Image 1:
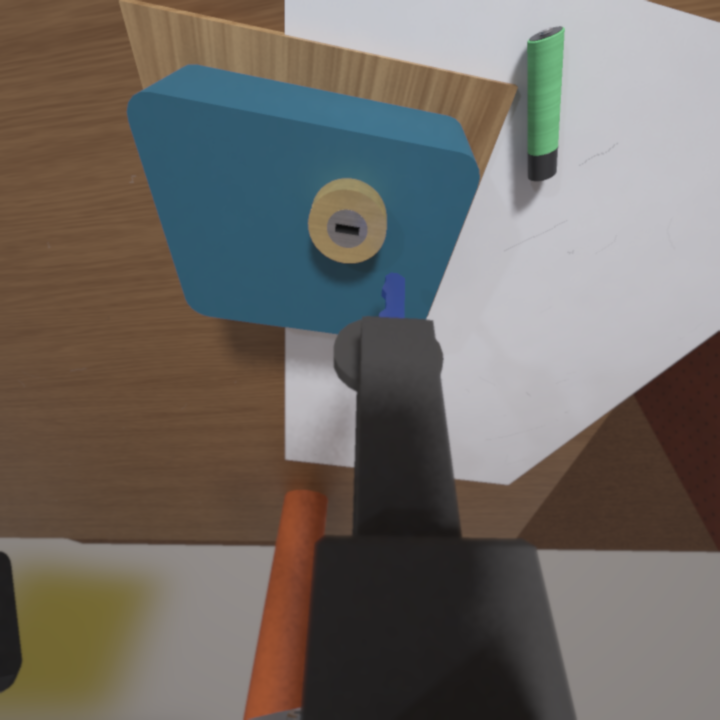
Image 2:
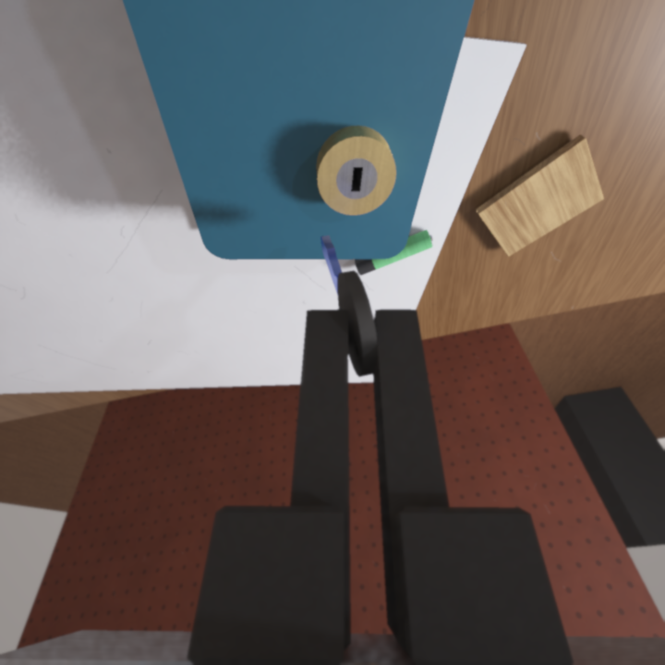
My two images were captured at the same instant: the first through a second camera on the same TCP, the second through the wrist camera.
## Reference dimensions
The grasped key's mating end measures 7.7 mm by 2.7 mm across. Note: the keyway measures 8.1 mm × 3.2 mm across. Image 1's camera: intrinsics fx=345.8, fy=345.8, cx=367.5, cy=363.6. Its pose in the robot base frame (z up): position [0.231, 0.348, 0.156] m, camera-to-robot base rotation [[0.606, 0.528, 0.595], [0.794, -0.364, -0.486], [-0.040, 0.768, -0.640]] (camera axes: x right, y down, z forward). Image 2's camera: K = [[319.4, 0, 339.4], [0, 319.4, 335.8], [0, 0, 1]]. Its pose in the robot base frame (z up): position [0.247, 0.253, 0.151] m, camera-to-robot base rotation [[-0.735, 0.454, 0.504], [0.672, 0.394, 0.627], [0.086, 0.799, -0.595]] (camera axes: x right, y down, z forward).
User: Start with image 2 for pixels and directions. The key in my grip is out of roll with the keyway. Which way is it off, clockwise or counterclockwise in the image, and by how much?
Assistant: Counterclockwise, by 5°.
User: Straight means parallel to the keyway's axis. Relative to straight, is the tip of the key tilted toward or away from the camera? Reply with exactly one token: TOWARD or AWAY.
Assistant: AWAY
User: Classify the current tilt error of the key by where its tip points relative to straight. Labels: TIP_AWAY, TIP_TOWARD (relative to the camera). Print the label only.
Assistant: TIP_AWAY
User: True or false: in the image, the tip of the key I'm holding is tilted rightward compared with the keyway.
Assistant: False
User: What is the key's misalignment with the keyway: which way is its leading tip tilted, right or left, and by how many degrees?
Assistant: Left, 9 degrees
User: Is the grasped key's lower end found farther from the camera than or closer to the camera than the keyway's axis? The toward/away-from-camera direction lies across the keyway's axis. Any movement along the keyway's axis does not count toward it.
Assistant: farther
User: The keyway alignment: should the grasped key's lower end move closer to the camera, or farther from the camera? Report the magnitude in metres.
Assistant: 0.0156 m closer
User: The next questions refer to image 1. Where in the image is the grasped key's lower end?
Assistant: (393, 276)
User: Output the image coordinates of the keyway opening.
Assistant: (347, 229)
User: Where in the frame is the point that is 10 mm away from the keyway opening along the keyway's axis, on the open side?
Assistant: (344, 245)
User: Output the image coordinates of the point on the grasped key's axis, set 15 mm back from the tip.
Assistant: (392, 298)
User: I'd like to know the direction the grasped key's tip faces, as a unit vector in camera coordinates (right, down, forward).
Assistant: [0.09, -0.66, 0.74]
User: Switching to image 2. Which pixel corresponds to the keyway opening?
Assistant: (356, 179)
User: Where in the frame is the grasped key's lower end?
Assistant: (324, 238)
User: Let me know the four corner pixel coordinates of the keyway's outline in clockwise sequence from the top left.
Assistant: (353, 167), (363, 167), (360, 191), (350, 191)
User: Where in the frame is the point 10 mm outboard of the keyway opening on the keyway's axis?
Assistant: (360, 195)
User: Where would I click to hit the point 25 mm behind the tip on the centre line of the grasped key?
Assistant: (340, 282)
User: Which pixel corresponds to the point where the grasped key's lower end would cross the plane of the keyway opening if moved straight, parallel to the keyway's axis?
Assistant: (323, 227)
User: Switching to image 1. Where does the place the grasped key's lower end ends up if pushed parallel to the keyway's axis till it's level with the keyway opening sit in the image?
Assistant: (393, 265)
